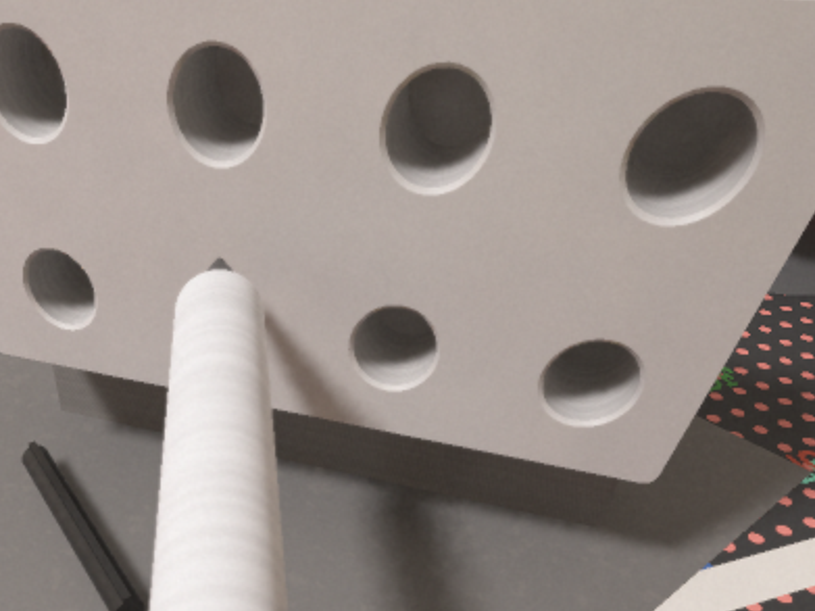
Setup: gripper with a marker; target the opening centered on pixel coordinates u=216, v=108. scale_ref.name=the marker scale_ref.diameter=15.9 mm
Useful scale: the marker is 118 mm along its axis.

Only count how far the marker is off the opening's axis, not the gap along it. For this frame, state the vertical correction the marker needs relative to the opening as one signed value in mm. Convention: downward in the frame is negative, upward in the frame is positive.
+24 mm
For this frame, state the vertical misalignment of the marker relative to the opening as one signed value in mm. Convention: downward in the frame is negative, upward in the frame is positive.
-24 mm
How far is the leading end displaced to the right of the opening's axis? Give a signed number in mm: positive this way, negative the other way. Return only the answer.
3
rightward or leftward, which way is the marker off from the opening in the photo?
rightward
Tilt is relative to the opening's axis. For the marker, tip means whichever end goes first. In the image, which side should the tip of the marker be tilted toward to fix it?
Right
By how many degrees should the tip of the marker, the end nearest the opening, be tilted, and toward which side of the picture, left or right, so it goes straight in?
20° to the right
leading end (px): (219, 261)
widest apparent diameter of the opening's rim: 116 px
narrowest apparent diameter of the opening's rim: 89 px
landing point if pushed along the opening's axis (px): (230, 248)
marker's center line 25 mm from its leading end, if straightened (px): (172, 322)
